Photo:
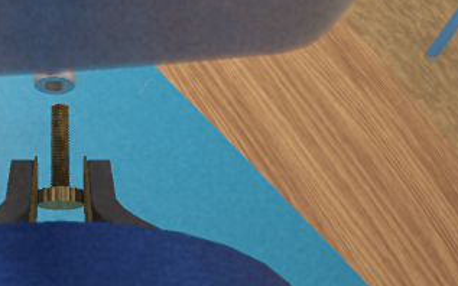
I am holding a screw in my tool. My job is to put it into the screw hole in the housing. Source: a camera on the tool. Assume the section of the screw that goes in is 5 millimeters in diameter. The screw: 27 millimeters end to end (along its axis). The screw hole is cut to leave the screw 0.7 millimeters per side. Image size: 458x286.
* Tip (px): (60, 106)
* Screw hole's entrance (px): (54, 86)
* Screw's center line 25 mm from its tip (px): (60, 198)
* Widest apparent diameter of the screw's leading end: 18 px
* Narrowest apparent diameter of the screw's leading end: 7 px
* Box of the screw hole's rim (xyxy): [43, 80, 65, 91]
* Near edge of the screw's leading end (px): (60, 102)
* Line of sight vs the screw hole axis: 63°
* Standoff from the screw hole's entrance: 9 mm
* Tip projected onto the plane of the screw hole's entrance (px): (60, 77)
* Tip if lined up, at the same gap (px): (53, 114)
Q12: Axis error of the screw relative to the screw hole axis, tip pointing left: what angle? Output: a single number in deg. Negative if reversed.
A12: +1
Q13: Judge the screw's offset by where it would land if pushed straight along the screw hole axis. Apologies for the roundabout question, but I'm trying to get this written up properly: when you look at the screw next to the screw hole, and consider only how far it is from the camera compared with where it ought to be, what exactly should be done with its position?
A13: Move it farther from the camera
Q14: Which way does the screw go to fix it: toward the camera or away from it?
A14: Away from the camera, 5 mm.
